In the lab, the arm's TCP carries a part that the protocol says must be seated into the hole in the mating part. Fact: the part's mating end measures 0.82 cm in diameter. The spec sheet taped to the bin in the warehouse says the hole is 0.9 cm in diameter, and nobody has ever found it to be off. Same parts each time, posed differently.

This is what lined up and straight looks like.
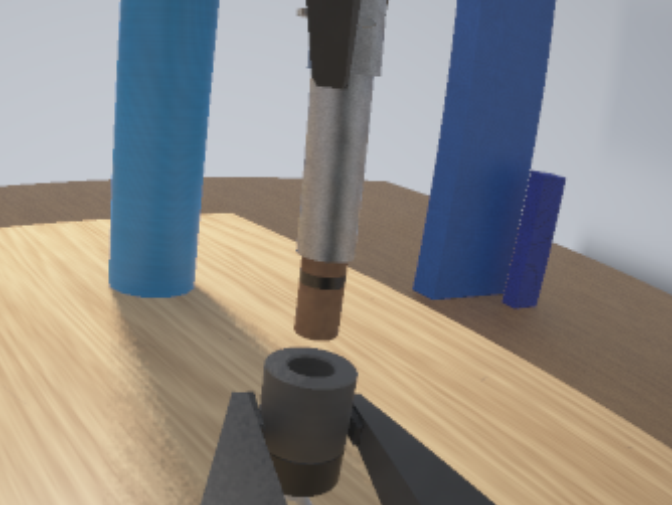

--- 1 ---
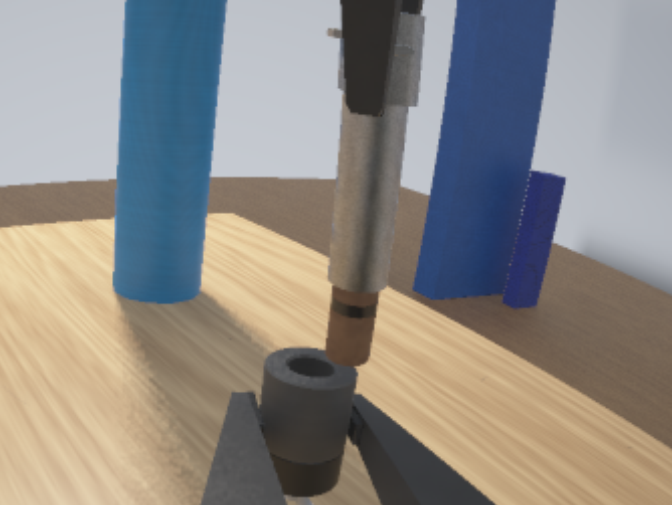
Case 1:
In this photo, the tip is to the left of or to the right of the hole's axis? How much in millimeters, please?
right, 6.2 mm
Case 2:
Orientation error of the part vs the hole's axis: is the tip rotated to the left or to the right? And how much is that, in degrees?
right, 1°
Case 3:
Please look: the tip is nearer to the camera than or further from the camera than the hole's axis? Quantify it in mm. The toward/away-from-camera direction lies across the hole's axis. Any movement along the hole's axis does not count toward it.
nearer, 1.8 mm
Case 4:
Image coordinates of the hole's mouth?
(311, 365)

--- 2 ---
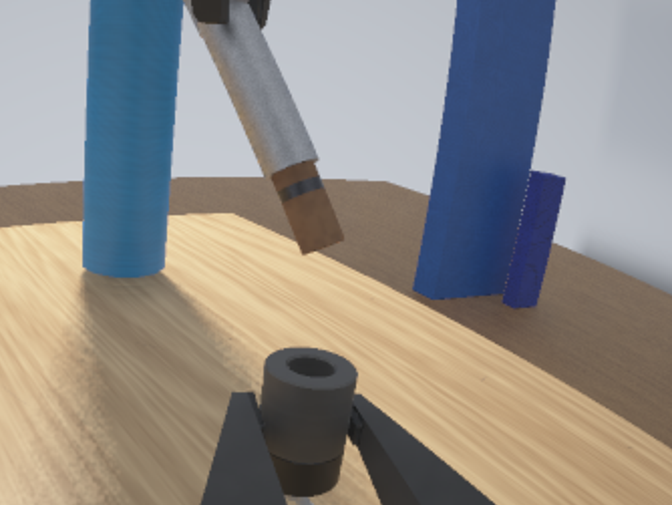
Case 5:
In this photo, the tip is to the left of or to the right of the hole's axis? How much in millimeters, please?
left, 0.4 mm
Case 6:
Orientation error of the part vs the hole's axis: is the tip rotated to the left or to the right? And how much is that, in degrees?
right, 28°
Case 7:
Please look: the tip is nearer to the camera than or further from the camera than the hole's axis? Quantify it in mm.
further, 1.3 mm
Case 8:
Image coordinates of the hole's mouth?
(311, 365)
